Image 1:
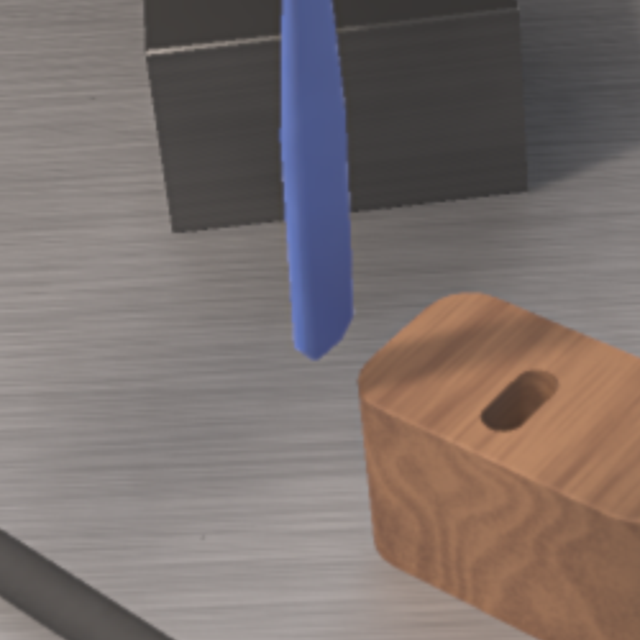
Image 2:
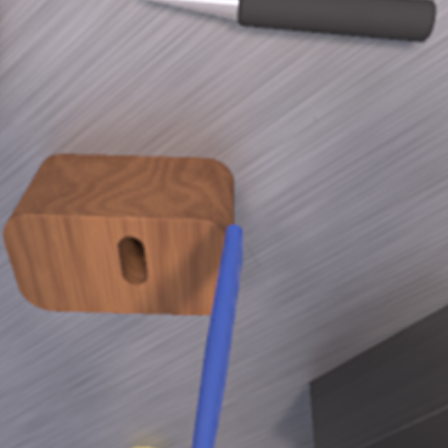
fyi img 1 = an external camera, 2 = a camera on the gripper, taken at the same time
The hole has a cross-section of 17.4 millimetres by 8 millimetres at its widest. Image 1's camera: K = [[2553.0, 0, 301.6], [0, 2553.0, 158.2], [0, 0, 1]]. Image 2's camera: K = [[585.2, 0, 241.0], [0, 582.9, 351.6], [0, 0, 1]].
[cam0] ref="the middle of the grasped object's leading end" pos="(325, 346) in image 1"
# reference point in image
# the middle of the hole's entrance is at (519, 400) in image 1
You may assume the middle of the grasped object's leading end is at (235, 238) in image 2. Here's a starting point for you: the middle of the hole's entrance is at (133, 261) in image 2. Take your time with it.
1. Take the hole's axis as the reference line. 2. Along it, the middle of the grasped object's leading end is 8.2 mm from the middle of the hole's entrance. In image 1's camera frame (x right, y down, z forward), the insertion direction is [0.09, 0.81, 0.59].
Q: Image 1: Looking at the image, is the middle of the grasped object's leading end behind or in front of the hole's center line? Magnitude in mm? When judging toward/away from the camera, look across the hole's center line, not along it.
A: behind, 8.6 mm
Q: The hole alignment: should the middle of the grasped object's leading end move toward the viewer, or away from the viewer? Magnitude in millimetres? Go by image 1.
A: toward, 8.6 mm
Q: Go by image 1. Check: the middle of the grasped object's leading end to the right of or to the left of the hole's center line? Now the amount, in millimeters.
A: left, 32.5 mm
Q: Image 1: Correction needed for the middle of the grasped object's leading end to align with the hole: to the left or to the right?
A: right
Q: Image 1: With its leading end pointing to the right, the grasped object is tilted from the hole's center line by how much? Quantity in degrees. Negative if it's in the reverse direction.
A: -3
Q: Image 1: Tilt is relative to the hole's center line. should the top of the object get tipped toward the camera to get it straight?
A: no
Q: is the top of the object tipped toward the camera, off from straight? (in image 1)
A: yes
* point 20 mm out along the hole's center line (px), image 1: (515, 310)
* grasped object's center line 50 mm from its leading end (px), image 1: (312, 113)
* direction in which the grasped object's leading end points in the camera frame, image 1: [0.05, 0.79, 0.61]
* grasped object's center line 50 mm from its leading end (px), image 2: (214, 372)
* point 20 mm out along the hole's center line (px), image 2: (121, 304)
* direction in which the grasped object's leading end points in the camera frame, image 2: [0.08, -0.69, 0.71]
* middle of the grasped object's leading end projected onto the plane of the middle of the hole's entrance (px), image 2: (236, 222)
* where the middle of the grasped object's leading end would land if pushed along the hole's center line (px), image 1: (329, 382)
